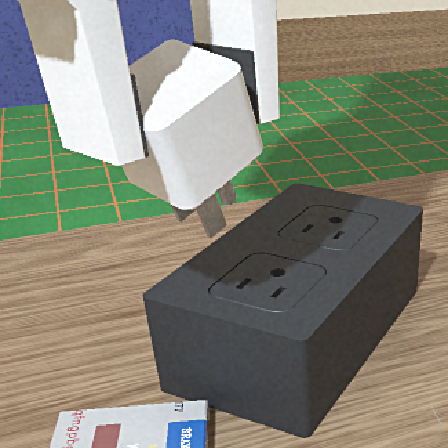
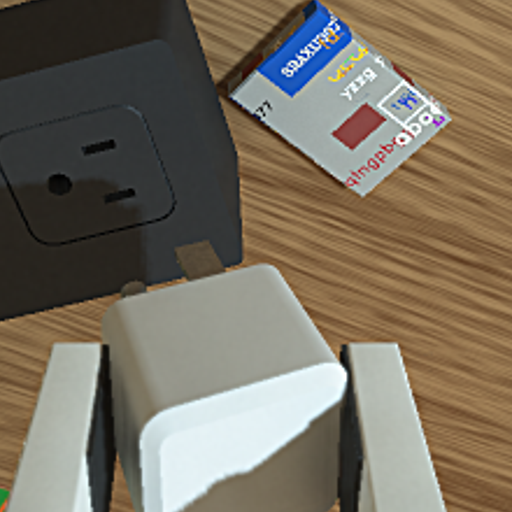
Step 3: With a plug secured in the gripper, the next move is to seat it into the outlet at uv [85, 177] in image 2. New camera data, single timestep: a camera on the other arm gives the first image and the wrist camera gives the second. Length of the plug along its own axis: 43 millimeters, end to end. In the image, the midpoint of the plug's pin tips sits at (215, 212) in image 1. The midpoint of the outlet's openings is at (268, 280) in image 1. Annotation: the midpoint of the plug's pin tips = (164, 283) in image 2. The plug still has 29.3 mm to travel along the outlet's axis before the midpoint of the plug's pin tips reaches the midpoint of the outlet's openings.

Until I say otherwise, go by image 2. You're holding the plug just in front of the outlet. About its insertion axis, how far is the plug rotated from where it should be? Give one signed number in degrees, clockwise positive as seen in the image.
+16°

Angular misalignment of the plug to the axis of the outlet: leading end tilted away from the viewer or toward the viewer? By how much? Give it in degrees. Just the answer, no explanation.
8 degrees away

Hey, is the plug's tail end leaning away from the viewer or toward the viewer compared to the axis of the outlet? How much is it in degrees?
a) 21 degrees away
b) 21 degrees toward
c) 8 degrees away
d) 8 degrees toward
d

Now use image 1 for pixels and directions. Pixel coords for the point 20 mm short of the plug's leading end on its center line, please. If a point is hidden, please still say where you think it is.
(193, 155)

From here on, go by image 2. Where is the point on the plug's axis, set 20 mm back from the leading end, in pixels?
(199, 359)

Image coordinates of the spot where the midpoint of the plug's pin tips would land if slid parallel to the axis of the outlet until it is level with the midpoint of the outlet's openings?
(170, 182)

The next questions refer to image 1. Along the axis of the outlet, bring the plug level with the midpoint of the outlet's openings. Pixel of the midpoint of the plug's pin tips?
(225, 300)
